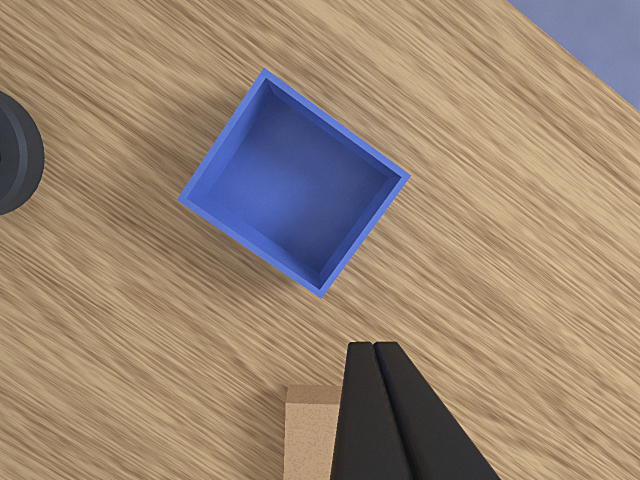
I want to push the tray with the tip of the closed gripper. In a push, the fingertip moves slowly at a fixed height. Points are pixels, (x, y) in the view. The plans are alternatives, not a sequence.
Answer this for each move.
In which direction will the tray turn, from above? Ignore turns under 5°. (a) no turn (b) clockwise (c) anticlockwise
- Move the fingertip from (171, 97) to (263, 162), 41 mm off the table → a
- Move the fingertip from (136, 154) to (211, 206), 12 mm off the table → c
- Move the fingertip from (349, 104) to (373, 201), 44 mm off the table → b
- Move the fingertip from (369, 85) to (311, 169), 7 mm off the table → a
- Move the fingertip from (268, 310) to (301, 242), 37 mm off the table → c
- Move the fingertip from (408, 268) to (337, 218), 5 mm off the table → a
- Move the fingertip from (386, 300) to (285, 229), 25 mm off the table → b
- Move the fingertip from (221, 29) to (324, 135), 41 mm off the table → b
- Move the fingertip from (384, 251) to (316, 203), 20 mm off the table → a
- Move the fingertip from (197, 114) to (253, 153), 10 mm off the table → a
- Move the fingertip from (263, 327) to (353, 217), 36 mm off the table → c
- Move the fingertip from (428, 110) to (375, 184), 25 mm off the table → b
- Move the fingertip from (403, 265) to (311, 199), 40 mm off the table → a
